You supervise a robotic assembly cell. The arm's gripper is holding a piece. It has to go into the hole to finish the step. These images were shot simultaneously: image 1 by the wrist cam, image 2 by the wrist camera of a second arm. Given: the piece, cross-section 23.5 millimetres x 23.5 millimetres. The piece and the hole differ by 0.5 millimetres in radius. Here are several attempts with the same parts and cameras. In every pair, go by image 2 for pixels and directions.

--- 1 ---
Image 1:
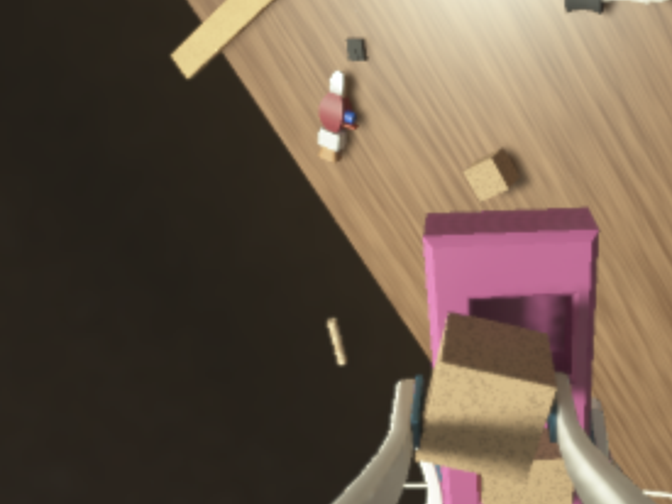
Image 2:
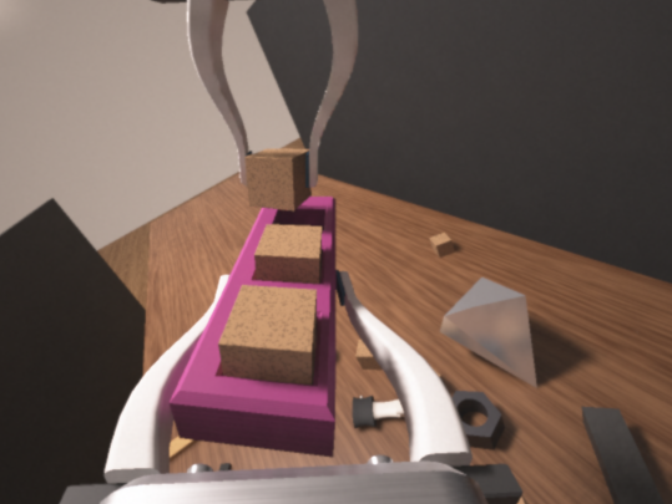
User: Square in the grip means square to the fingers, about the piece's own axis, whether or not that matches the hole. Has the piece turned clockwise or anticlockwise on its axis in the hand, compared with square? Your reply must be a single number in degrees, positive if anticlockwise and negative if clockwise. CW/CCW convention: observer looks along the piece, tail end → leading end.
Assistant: -15.8
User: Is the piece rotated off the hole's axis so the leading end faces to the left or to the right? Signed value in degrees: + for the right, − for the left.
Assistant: 1.3
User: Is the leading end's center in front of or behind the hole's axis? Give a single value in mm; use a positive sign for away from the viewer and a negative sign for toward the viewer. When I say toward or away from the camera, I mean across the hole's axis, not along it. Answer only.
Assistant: 0.7
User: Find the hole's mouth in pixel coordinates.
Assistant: [300, 216]

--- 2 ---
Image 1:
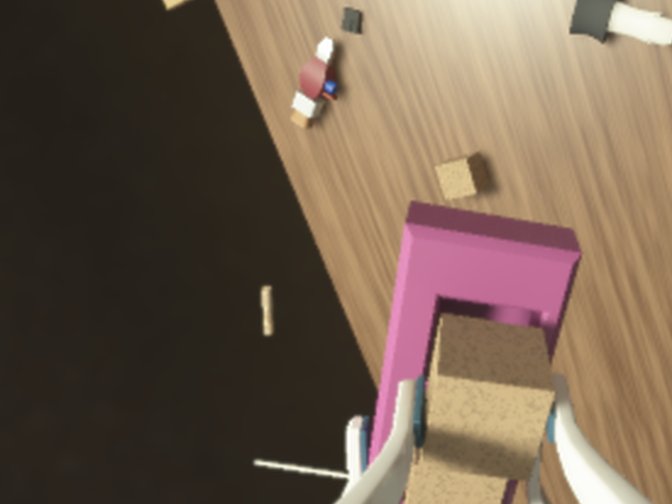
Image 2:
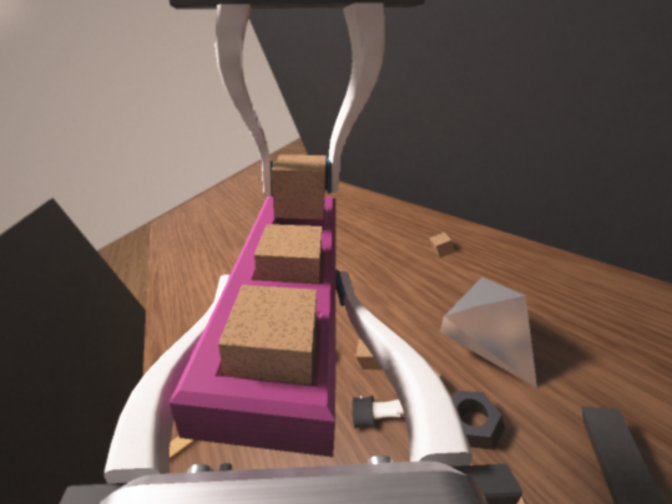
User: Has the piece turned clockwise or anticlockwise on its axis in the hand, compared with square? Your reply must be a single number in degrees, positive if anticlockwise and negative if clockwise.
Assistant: -12.7
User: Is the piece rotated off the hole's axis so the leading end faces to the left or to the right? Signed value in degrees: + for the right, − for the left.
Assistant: -0.2
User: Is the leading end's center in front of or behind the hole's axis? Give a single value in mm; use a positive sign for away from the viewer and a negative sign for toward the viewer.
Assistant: -0.3
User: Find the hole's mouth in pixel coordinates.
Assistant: [300, 216]

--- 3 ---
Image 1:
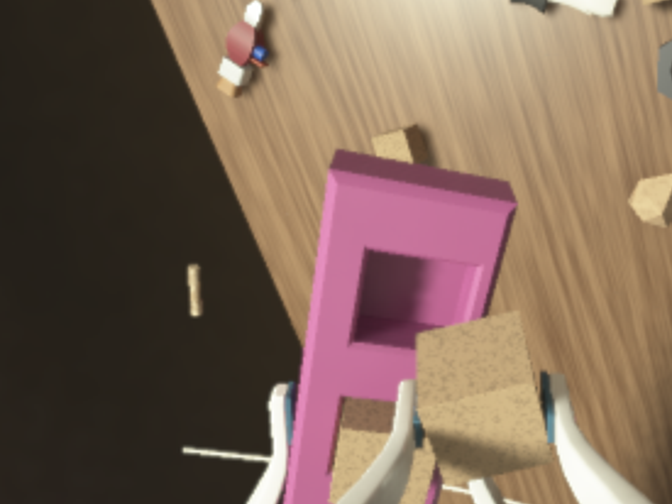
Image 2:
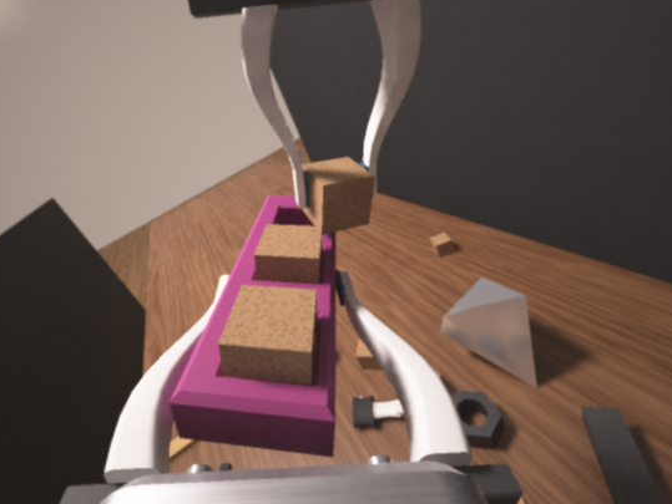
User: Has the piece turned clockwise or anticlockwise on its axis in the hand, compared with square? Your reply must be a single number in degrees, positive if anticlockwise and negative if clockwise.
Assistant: 10.9
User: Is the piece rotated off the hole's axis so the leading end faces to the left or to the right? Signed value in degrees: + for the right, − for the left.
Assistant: 0.0
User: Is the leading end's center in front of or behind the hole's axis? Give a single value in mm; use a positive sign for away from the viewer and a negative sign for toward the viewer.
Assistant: -9.5
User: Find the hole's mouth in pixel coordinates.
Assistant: [300, 216]
